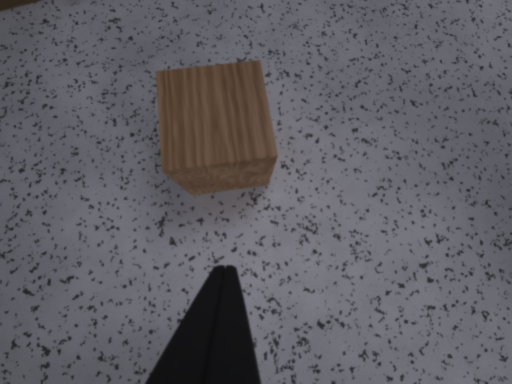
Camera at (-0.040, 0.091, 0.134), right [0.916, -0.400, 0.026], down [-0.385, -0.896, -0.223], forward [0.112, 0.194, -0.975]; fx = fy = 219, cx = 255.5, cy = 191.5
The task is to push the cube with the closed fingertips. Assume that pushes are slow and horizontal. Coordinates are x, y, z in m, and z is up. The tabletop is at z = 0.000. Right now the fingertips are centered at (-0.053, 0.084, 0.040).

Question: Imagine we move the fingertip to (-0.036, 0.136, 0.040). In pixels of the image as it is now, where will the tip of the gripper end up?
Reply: (219, 146)

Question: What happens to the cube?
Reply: It slides along with almost no turn.
